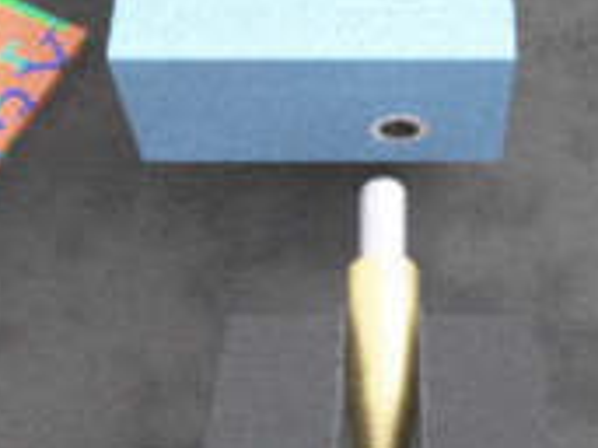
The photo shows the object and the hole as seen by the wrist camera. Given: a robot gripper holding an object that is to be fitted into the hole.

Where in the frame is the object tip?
(382, 185)

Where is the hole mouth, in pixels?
(399, 129)

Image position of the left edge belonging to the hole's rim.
(378, 129)

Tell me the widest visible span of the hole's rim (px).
42

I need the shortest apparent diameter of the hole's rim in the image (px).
19

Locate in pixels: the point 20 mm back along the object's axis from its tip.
(381, 346)

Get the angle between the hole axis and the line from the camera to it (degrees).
63

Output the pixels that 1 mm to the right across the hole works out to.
7.3

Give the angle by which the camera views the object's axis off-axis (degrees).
65

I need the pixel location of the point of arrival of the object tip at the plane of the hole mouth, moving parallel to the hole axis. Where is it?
(383, 107)

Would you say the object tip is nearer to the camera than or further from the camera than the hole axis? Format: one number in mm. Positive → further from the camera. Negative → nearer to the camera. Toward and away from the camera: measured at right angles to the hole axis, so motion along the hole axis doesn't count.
-6.3

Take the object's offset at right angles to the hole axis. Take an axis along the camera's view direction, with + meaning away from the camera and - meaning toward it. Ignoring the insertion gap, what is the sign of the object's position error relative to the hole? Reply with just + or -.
-
